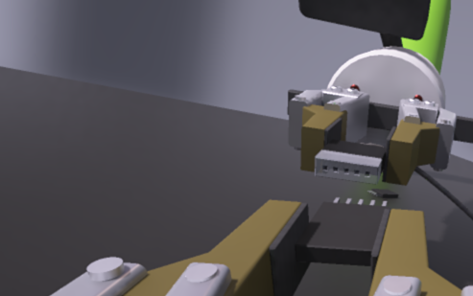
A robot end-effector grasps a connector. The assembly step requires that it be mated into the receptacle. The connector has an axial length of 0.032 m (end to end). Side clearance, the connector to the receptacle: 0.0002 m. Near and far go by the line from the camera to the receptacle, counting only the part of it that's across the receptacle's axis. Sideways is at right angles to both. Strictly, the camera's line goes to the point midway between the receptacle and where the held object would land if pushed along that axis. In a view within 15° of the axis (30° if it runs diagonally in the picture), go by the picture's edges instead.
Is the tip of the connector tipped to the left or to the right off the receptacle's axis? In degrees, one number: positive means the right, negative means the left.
0
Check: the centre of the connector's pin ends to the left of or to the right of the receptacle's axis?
right
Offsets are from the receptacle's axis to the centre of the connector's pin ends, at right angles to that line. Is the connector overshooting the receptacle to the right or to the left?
right
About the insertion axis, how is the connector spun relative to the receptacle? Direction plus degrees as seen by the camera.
CCW 4°
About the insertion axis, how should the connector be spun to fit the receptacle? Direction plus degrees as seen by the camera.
CW 4°
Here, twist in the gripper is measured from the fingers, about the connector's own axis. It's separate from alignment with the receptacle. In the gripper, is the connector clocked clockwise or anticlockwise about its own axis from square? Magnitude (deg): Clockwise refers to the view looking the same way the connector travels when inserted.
0°
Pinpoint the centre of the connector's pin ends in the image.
[361, 201]
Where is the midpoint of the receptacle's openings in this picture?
[346, 171]
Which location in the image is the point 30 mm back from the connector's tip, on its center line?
[338, 251]
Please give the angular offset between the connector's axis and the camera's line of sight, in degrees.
25°
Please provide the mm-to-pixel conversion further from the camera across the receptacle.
2.8
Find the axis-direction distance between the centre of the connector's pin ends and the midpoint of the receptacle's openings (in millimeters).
17 mm
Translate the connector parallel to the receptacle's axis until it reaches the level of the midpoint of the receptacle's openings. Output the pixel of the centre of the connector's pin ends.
[370, 181]
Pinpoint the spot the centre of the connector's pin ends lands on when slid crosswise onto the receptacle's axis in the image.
[333, 190]
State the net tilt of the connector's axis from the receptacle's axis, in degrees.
0°
